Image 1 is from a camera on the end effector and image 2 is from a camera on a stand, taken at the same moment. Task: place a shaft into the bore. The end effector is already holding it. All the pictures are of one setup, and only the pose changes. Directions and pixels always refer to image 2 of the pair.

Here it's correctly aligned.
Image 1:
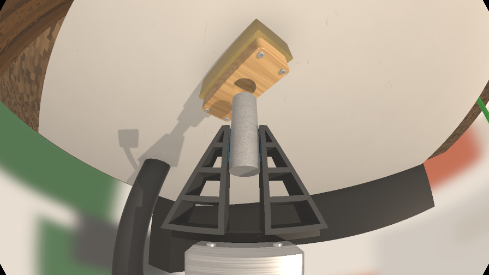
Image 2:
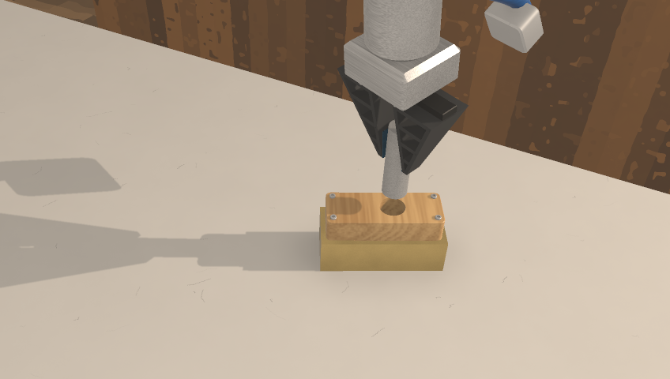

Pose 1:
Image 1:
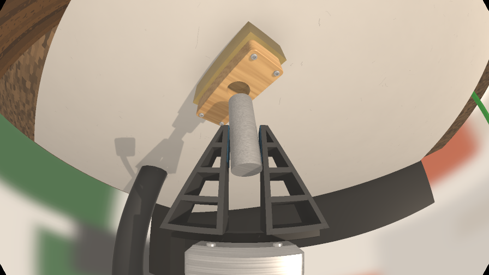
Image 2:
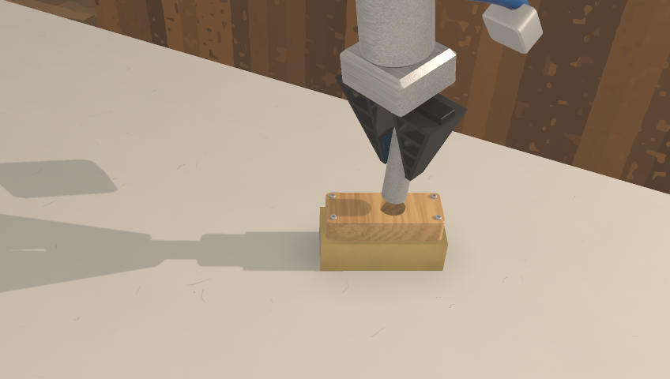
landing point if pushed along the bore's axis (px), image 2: (392, 208)

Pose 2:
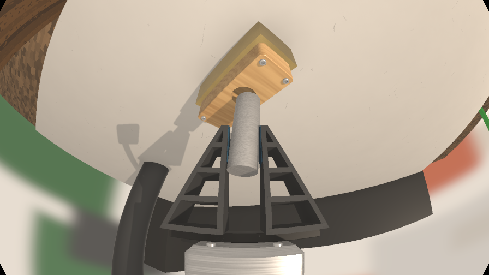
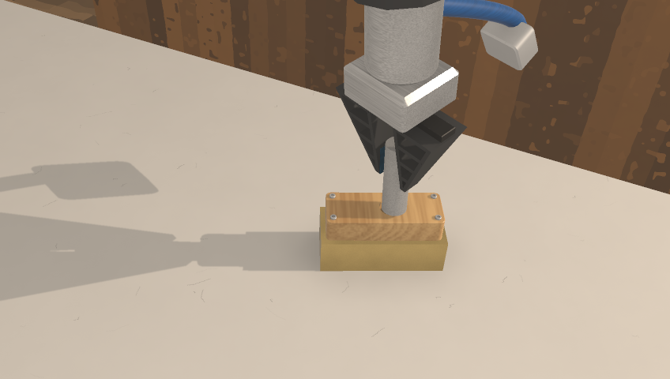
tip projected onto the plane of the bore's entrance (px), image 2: (393, 210)

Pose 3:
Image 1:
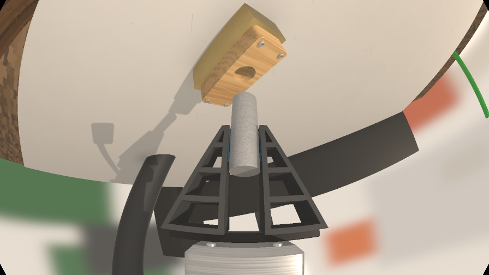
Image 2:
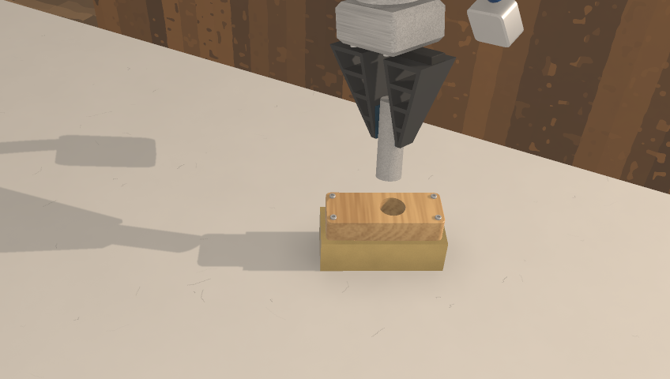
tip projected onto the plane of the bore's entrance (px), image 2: (385, 202)
